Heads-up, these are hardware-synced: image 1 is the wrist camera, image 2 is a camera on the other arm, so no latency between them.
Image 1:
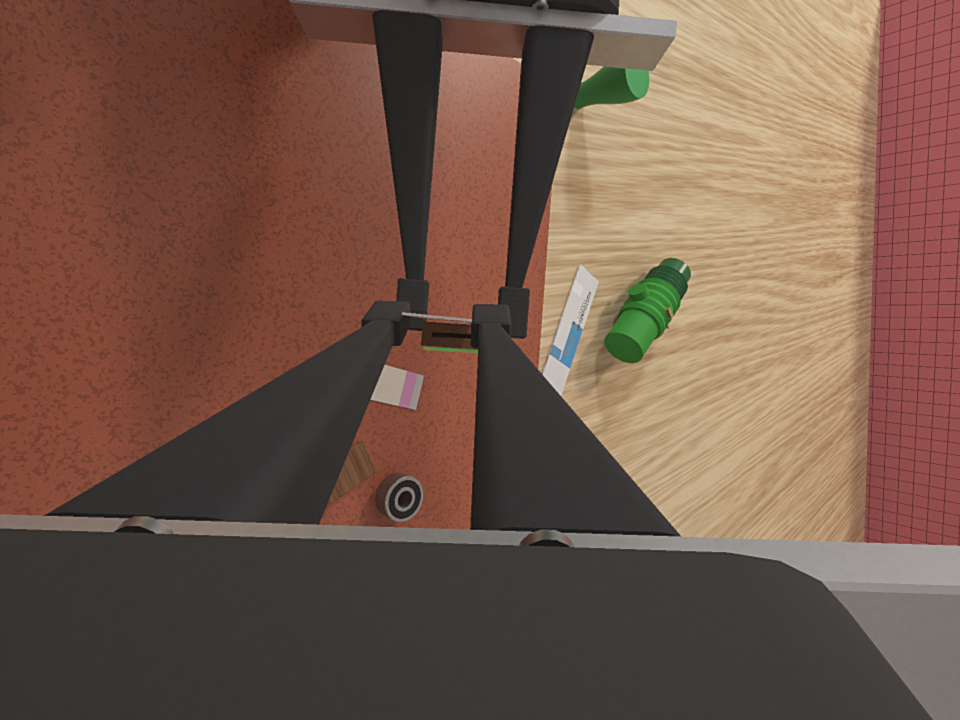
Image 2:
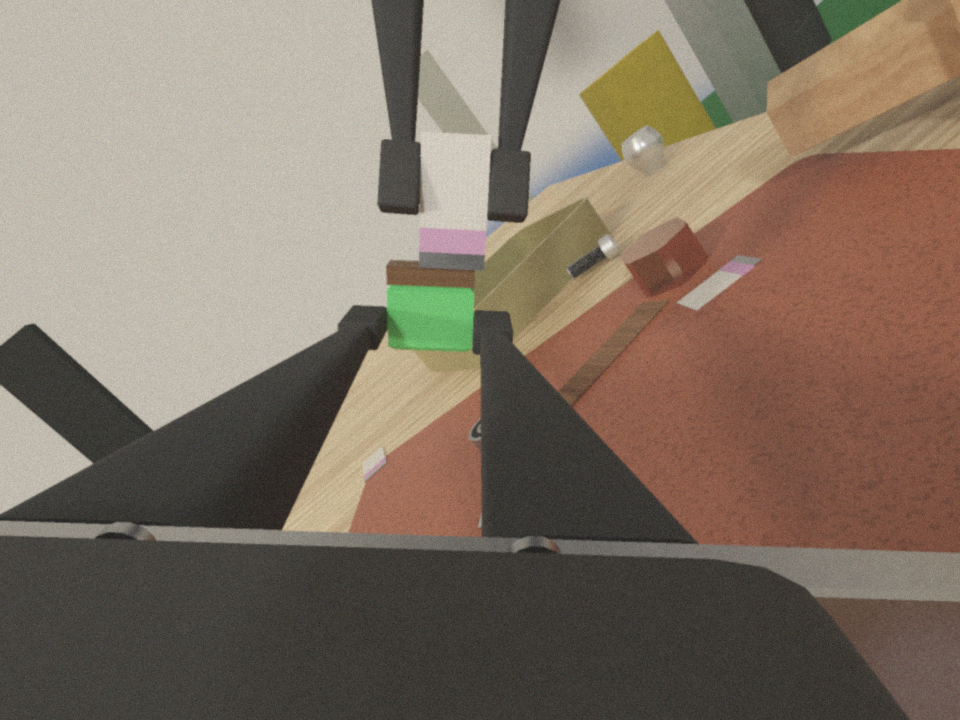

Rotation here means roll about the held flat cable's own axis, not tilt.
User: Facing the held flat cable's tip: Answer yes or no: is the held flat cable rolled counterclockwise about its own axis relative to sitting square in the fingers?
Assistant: yes
